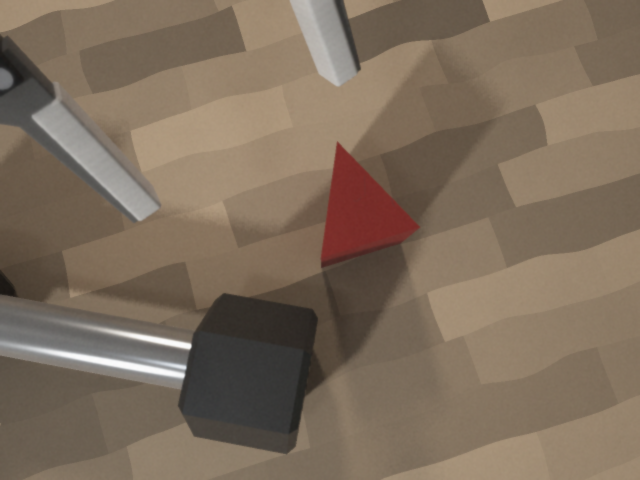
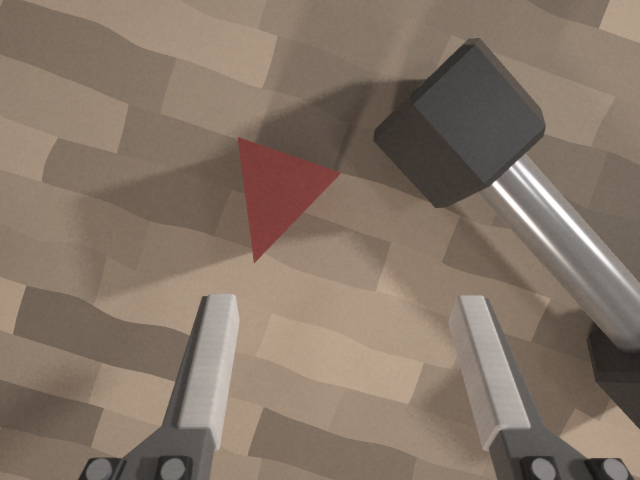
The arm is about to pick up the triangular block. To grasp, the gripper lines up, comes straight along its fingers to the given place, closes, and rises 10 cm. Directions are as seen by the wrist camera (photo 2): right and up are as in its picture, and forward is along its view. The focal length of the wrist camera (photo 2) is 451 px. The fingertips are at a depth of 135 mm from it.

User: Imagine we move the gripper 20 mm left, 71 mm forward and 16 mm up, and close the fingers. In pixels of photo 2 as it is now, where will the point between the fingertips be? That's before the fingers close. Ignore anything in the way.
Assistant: (292, 249)

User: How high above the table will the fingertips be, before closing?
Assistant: 10 mm

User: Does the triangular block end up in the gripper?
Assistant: Yes

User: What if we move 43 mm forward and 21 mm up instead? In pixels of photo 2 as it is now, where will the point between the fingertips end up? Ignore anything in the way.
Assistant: (339, 239)

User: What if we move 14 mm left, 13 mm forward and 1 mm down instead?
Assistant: (300, 305)

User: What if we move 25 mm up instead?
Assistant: (345, 225)

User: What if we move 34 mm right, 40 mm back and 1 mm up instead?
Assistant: (518, 333)
